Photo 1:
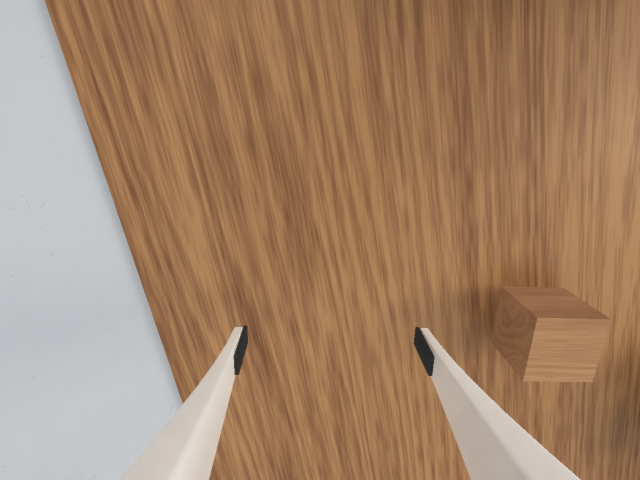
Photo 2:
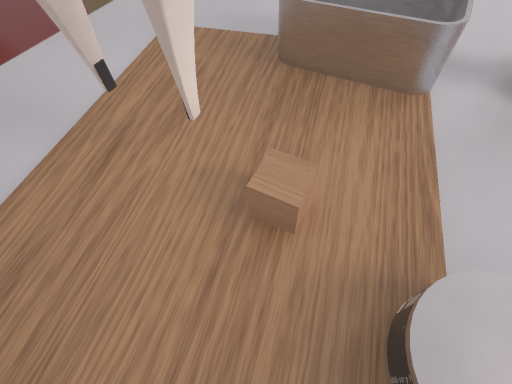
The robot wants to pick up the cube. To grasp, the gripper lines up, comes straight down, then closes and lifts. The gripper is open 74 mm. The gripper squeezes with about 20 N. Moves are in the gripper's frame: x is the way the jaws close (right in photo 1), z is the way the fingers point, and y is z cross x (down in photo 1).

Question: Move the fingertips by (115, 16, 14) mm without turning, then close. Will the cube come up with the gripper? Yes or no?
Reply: Yes

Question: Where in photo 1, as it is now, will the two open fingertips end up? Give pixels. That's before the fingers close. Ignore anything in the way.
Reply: (486, 347) and (631, 348)

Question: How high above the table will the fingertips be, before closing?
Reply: 31 mm

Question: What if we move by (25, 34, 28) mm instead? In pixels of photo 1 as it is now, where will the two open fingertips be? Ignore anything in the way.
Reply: (304, 362) and (440, 362)

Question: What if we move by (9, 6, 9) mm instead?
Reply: (270, 334) and (426, 335)
